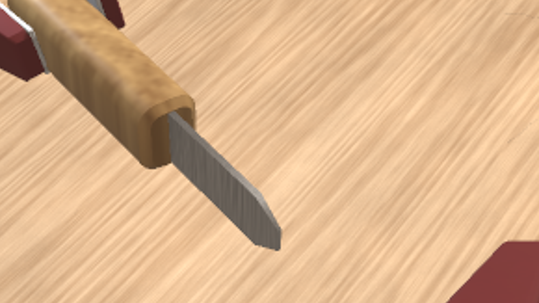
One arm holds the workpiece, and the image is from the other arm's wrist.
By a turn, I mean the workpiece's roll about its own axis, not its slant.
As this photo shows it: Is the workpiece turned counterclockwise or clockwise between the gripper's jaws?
clockwise

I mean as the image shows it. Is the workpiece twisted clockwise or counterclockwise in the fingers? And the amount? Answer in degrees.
10.5° clockwise
